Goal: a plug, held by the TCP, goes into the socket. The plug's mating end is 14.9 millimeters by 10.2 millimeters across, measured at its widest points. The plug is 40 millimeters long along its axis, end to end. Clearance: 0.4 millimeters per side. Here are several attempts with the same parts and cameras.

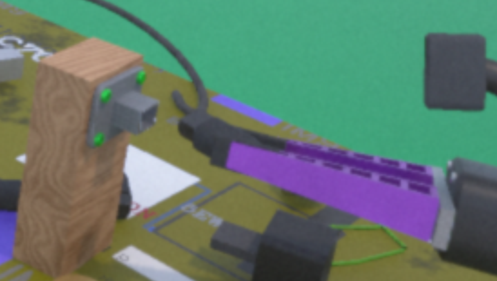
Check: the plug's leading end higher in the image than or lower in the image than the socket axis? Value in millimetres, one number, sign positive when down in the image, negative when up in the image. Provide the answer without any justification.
-5.1
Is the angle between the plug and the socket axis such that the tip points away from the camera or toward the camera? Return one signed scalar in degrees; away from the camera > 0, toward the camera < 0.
+14
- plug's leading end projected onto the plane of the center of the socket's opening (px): (149, 107)
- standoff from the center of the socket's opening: 21.7 mm

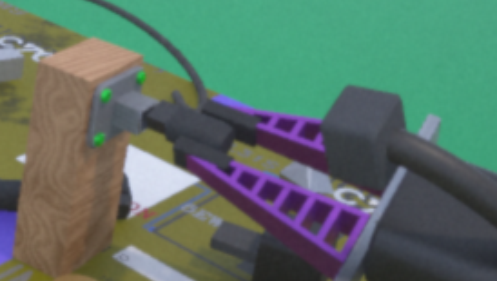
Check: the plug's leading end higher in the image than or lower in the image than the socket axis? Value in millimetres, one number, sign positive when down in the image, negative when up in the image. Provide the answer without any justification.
-2.4
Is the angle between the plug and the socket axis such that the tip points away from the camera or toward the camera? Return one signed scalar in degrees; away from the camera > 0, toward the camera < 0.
-1
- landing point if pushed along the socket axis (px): (152, 114)
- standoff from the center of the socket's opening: 1.2 mm

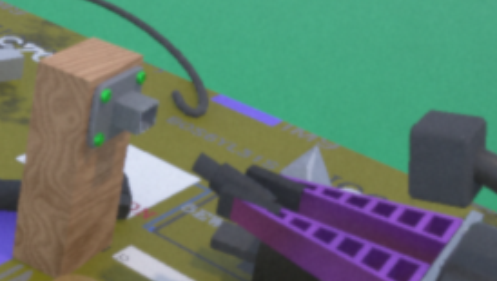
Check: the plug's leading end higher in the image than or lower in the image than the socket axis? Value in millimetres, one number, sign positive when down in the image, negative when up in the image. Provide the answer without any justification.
+10.6
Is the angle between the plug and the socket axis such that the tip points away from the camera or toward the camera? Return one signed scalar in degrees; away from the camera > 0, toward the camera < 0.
-6
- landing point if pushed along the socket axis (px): (144, 139)
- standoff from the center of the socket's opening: 30.6 mm

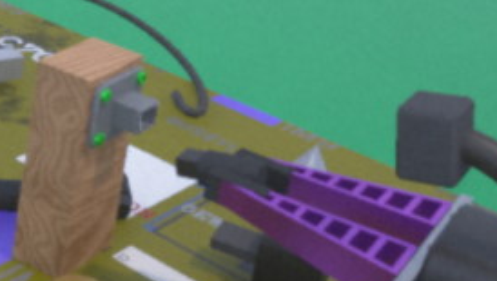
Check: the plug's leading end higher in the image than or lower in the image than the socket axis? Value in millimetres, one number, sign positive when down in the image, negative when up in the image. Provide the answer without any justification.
+13.9
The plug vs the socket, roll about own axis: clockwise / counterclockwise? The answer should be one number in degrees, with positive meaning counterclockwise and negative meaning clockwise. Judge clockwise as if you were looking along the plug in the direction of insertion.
0
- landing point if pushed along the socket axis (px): (137, 144)
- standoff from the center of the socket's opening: 24.4 mm

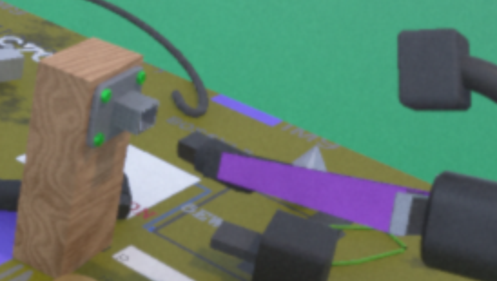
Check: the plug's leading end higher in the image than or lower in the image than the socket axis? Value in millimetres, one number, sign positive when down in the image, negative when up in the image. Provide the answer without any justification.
+5.1
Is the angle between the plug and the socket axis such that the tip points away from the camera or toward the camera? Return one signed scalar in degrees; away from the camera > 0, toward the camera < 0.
+7
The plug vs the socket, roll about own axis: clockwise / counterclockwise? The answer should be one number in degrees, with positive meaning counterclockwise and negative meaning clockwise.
+4
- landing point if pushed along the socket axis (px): (142, 126)
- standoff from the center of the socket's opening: 24.1 mm

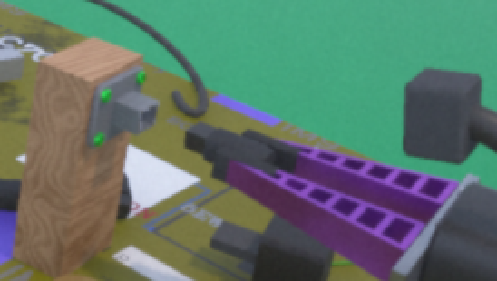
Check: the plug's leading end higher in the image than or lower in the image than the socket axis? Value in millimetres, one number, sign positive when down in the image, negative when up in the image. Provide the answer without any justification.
0.0
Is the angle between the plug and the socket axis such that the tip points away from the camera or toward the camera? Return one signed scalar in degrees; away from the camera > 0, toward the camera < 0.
0
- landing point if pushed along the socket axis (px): (148, 118)
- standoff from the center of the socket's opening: 23.7 mm
